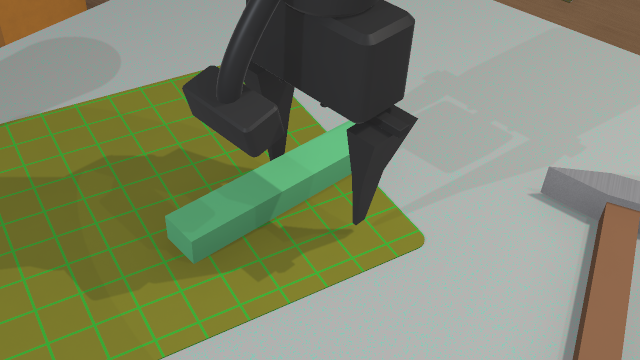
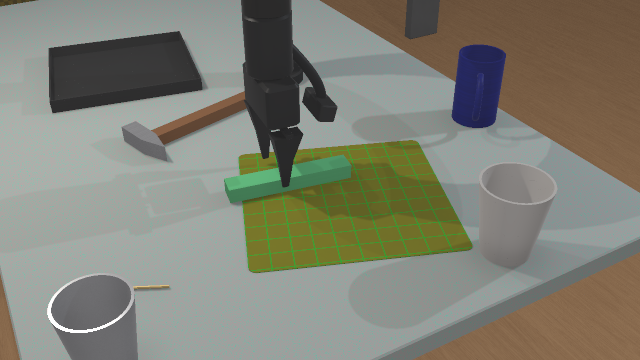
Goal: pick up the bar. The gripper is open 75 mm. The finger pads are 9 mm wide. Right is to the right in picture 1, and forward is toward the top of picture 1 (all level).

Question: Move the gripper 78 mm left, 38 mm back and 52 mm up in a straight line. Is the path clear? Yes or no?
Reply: Yes
